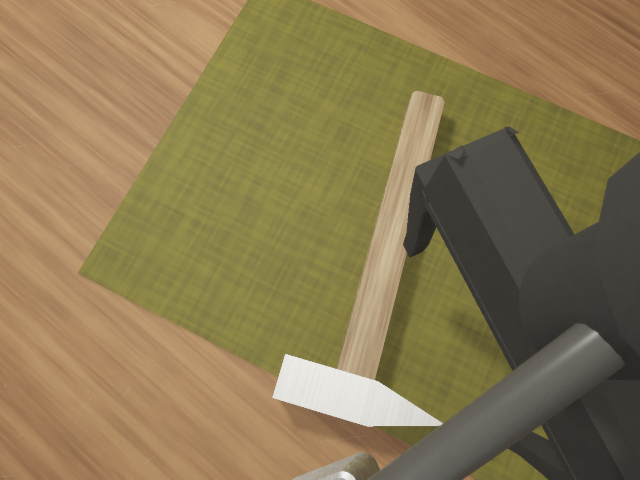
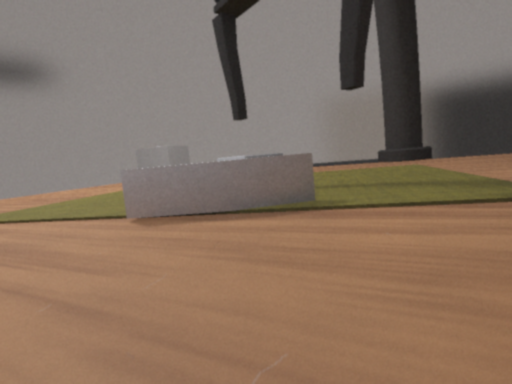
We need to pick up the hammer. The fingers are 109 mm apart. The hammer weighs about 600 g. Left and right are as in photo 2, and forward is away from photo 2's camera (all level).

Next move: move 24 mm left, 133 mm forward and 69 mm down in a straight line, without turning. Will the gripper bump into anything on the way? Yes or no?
Yes
